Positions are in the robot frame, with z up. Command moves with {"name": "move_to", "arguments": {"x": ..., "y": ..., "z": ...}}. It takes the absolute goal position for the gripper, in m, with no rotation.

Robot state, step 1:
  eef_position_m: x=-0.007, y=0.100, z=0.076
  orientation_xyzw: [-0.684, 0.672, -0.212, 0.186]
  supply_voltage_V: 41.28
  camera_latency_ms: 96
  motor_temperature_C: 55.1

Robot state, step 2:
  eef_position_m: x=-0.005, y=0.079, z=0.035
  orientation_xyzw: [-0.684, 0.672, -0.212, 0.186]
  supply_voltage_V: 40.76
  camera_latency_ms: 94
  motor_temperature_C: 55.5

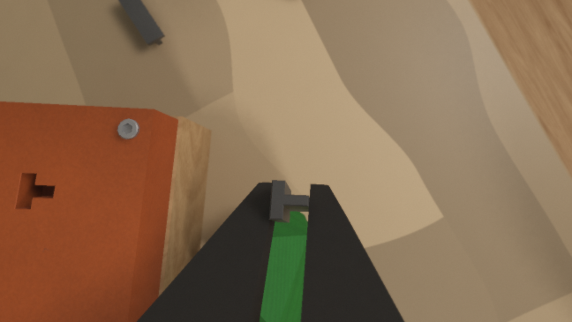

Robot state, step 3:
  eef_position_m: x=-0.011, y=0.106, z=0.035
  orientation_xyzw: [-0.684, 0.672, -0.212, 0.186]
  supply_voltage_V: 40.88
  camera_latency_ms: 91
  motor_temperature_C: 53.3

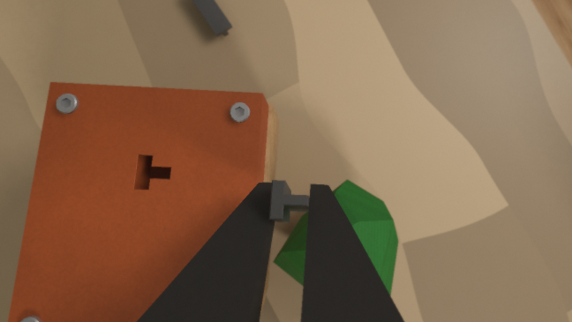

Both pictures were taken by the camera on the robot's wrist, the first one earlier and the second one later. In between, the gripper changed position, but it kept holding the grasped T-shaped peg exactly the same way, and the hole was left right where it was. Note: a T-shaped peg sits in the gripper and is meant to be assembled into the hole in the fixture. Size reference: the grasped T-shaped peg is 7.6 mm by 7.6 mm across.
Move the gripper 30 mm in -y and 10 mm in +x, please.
{"name": "move_to", "arguments": {"x": -0.001, "y": 0.076, "z": 0.035}}
